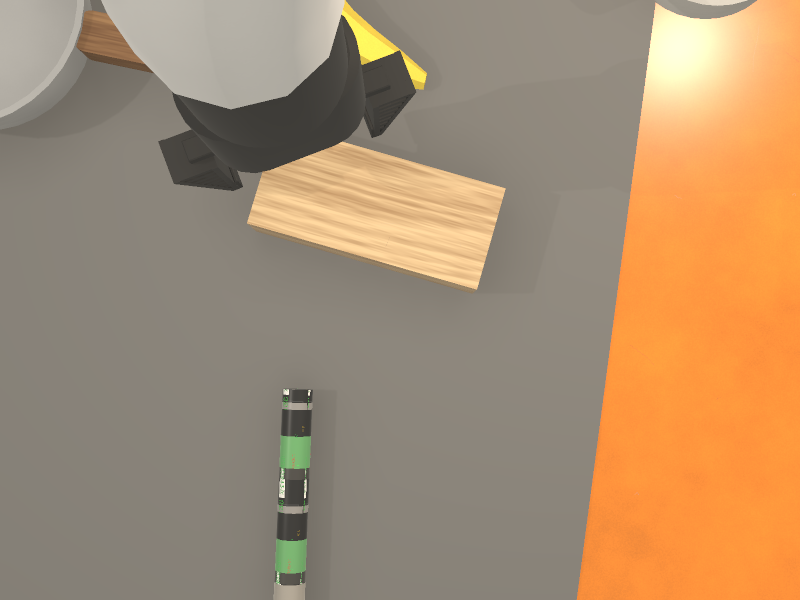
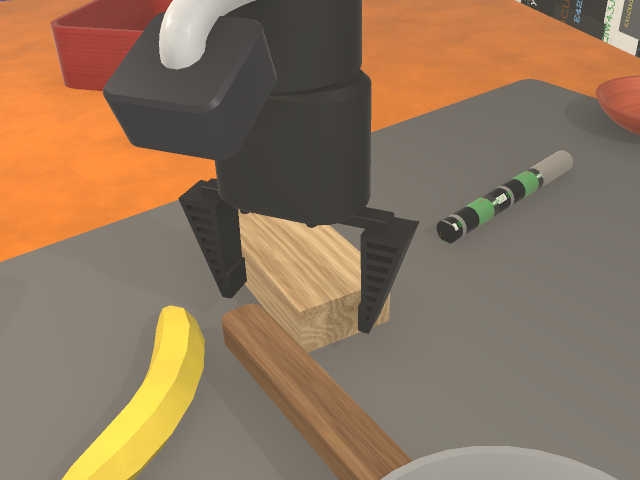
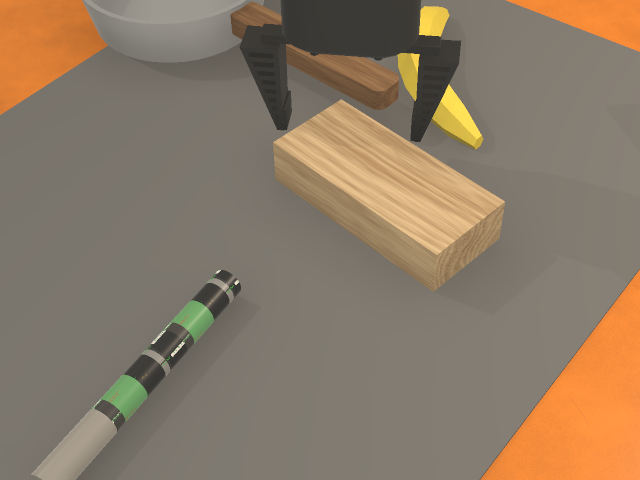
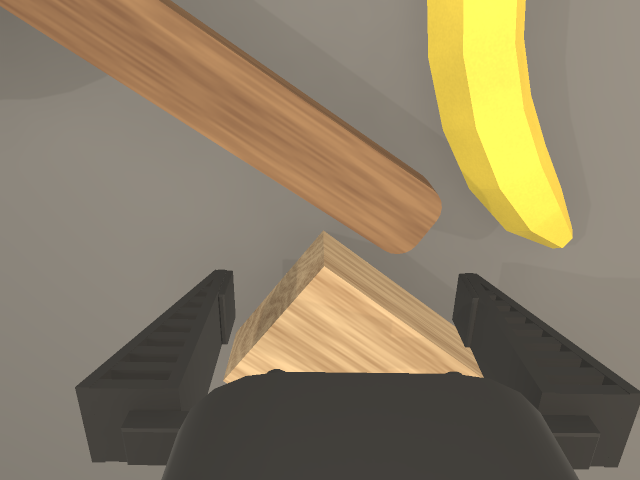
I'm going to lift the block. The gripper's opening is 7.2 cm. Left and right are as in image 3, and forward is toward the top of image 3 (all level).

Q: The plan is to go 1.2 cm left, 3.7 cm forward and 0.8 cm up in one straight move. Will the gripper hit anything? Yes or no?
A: Yes
